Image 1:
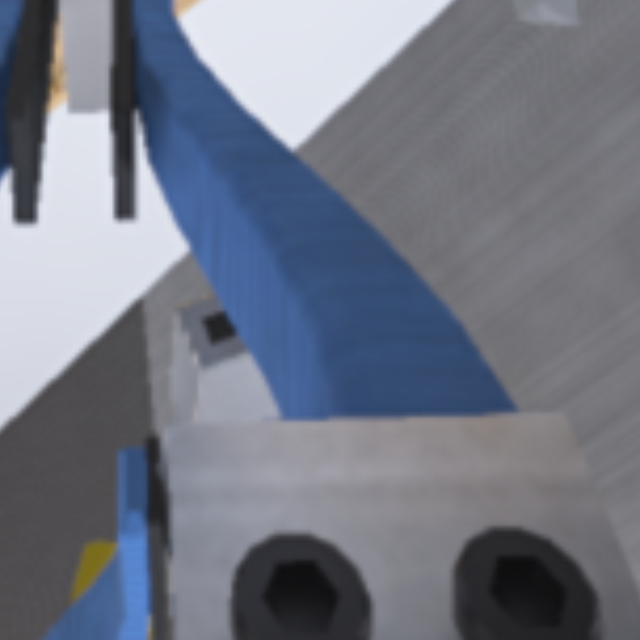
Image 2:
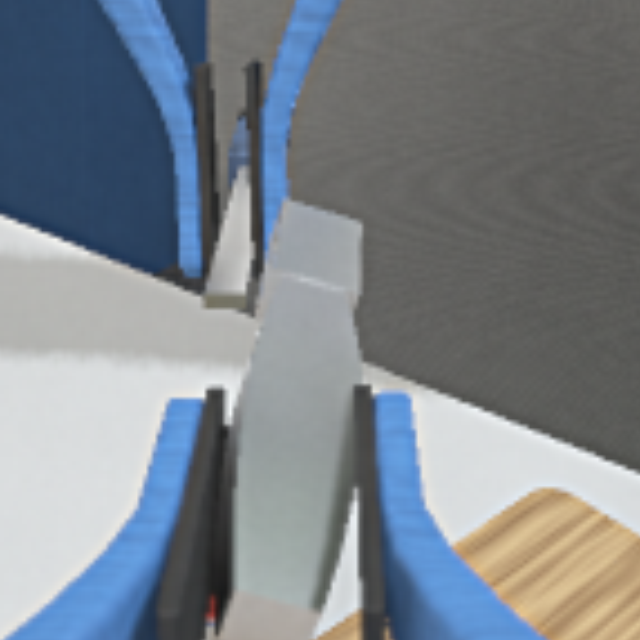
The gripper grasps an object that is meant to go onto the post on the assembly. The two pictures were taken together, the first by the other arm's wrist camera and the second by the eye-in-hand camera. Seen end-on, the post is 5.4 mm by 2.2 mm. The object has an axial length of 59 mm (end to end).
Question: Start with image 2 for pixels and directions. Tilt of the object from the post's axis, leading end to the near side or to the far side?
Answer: near side

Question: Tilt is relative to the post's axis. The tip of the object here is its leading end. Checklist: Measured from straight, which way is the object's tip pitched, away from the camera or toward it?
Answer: The tip is pitched 8.2° toward the camera.

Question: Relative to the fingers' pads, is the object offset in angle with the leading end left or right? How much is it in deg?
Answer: 2.4° right

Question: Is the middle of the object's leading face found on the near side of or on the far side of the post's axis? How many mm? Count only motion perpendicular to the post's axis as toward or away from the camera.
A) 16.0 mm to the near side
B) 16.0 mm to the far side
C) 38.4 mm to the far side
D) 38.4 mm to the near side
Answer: A

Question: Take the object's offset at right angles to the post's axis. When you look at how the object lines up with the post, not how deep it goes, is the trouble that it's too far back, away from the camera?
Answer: No

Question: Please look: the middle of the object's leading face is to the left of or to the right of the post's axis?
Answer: right

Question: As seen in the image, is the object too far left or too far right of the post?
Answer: Too far right

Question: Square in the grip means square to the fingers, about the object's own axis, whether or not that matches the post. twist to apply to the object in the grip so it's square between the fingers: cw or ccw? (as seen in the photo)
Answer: ccw

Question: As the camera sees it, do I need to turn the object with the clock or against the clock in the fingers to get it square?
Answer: against

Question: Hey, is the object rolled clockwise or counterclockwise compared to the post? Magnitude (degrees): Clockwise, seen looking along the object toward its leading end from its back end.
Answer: 19.5° clockwise

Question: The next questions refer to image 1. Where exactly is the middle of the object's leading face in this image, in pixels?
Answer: (234, 321)

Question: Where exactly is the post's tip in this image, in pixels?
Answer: (95, 104)

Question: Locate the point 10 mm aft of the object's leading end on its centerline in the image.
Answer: (228, 375)

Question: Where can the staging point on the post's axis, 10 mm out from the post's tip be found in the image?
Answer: (100, 176)

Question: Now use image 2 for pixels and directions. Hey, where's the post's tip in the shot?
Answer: (225, 301)

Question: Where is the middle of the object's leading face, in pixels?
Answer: (315, 232)

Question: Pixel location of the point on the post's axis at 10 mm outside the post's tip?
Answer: (217, 334)

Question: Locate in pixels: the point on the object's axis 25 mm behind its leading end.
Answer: (301, 353)

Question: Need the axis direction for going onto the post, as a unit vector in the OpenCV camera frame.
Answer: [0.00, -0.27, 0.96]

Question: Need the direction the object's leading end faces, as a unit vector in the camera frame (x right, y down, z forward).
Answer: [0.04, -0.40, 0.92]

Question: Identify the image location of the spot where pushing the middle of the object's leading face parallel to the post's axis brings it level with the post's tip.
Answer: (317, 196)

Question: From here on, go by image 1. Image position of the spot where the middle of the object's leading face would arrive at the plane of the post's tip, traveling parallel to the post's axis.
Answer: (235, 220)

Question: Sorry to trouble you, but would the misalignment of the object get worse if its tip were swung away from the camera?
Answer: No

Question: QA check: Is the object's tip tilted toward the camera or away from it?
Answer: The tip is tilted 7.9° toward the camera.

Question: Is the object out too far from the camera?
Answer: No

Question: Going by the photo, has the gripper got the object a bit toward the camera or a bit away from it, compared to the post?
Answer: A bit toward the camera, 13.8 mm.
